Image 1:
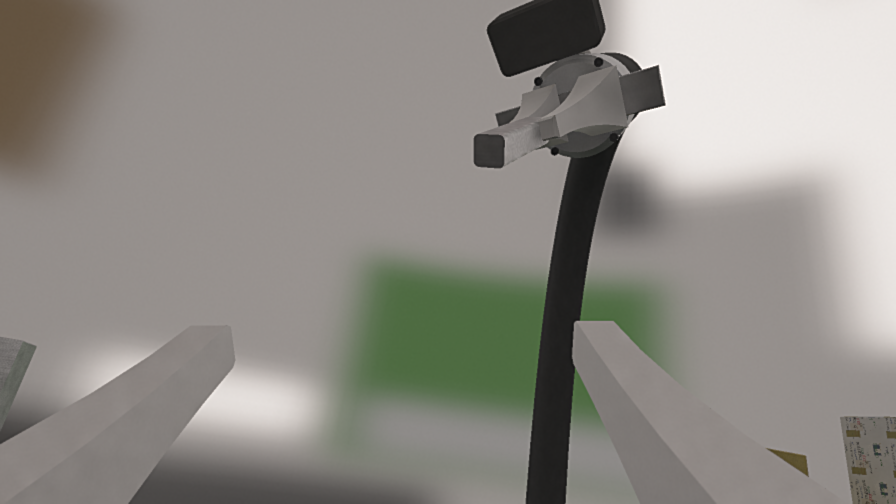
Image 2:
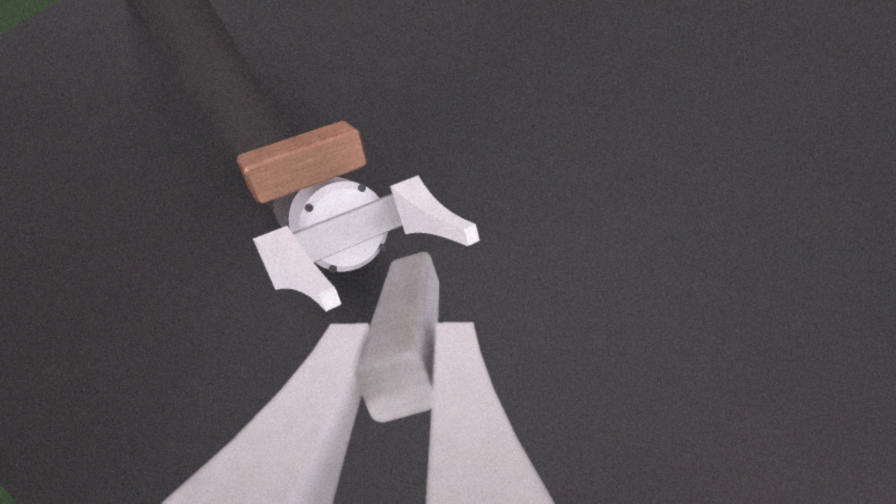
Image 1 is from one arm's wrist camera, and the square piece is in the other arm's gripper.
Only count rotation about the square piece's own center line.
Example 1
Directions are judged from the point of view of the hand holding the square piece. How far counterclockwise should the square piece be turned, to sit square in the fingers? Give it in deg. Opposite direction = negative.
-16
